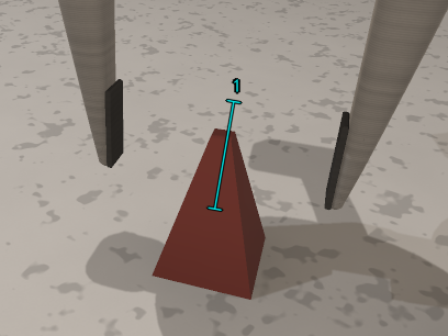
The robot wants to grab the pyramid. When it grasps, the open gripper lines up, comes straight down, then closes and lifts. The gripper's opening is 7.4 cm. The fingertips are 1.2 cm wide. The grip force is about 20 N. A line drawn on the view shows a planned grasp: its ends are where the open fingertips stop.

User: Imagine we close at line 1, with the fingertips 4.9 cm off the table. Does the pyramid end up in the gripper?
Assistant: Yes.
